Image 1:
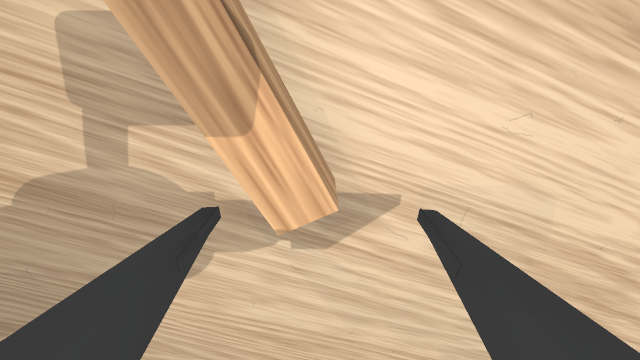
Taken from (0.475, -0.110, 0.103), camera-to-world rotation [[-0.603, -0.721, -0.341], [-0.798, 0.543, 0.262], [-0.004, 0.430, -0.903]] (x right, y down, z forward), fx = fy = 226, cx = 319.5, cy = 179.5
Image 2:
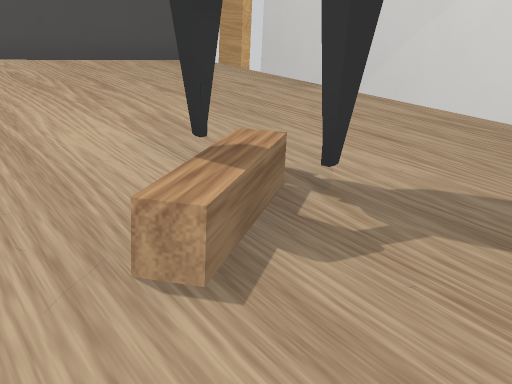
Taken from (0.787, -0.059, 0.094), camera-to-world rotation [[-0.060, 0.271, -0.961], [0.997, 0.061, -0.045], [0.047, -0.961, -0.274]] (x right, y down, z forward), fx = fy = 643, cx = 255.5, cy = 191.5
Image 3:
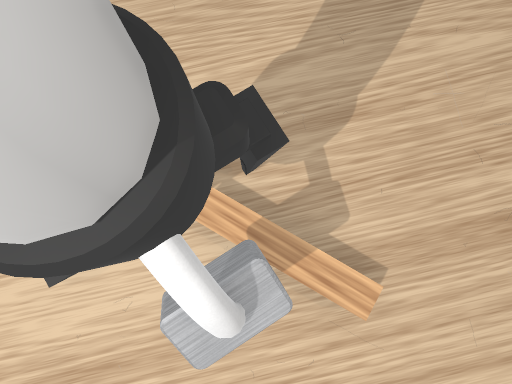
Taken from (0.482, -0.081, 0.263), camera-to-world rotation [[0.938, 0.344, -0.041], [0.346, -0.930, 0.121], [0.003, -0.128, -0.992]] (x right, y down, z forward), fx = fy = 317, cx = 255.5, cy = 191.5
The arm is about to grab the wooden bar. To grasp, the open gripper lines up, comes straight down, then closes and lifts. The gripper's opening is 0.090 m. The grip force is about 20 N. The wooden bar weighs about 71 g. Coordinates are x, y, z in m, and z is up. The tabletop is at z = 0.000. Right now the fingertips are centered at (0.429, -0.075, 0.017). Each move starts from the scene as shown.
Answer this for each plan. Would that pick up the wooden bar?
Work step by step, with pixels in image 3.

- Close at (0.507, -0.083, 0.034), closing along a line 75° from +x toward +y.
Open fingertips: (250, 301) and (321, 196)
Their height above the table: 0.034 m
Way in: clear.
Between the pads: nothing. They close 0.005 m short of it.
Answer: No.

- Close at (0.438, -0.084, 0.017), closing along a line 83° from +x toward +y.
Open fingertips: (172, 269) and (228, 166)
Their height above the table: 0.017 m
Way in: clear.
The fingers overlap it by 0.013 m from their tips.
Width at the pads: 0.026 m
Once gripped, the pads press on it head-on.
Weight: about 71 g
Center of mass: (283, 250), 0.069 m horizontally from the middle of where it's gripped
The pads can hold that.
Answer: Yes.

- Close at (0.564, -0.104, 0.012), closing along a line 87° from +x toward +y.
Open fingertips: (323, 355) and (365, 244)
Their height above the table: 0.012 m
Way in: clear.
The fingers overlap it by 0.017 m from their tips.
Width at the pads: 0.028 m
Once gripped, the pads press on it about 10° from head-on.
Weight: about 71 g
Center of mass: (283, 250), 0.058 m horizontally from the middle of where it's gripped
The pads can hold that.
Answer: Yes.
